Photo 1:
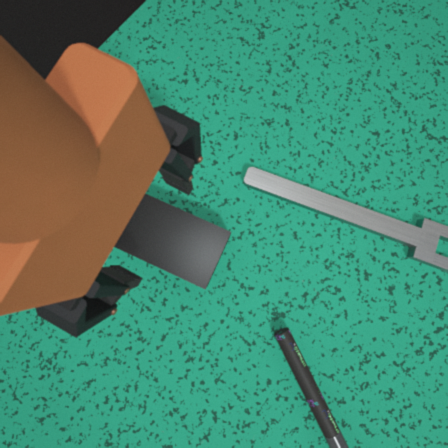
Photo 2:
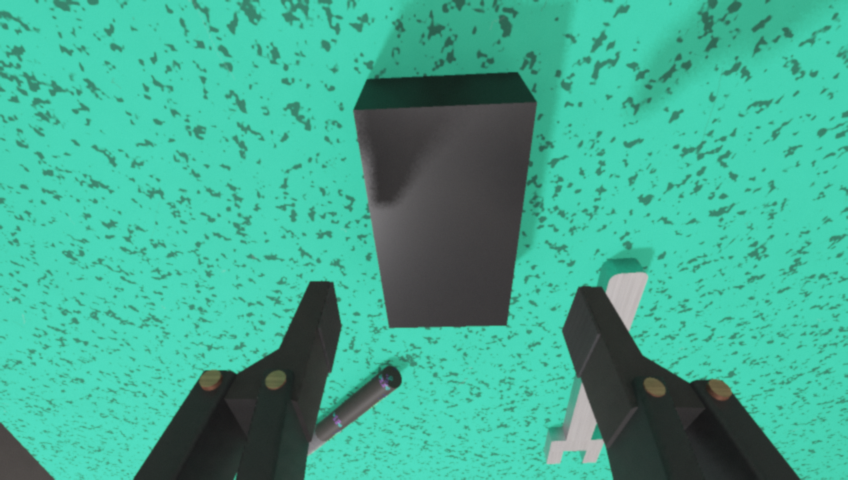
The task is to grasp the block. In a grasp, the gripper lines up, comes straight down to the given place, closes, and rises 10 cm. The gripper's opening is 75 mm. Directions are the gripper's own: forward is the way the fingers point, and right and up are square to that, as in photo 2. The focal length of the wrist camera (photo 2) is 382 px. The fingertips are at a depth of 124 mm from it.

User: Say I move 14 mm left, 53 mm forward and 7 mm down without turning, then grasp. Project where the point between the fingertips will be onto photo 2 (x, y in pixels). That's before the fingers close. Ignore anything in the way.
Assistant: (416, 225)

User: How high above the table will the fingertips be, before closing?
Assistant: 17 mm

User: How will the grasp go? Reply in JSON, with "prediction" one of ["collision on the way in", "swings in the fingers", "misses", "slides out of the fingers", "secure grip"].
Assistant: {"prediction": "collision on the way in"}
